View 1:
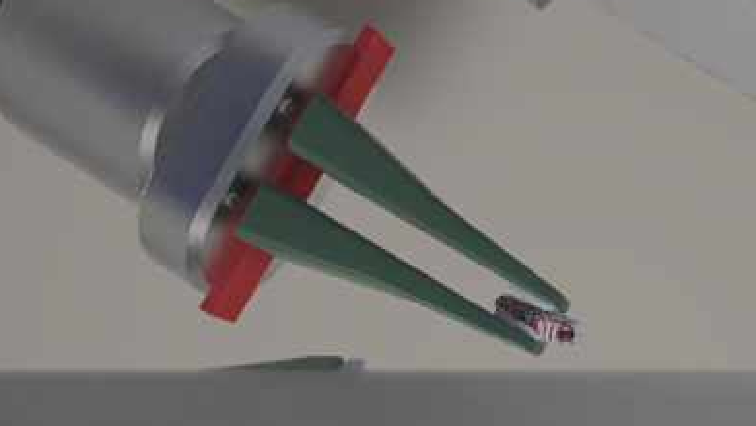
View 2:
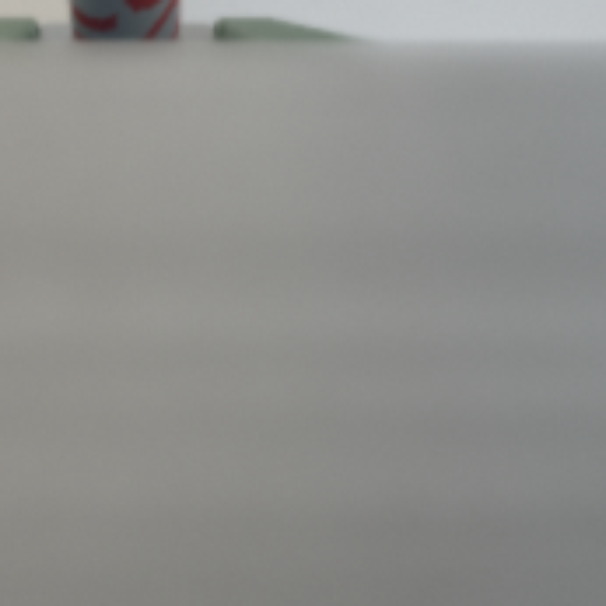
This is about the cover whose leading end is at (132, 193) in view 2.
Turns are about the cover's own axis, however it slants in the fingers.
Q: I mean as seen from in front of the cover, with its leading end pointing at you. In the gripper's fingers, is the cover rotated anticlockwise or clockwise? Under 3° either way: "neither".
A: Anticlockwise
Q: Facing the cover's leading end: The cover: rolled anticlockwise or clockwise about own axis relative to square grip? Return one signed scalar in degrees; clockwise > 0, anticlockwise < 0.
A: -27
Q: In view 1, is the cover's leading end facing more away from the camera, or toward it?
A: Toward
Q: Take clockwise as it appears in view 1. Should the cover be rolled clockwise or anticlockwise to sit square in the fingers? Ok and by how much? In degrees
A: Clockwise, 27°
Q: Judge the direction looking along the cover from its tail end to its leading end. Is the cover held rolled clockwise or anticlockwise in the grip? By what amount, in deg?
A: Clockwise, 27°
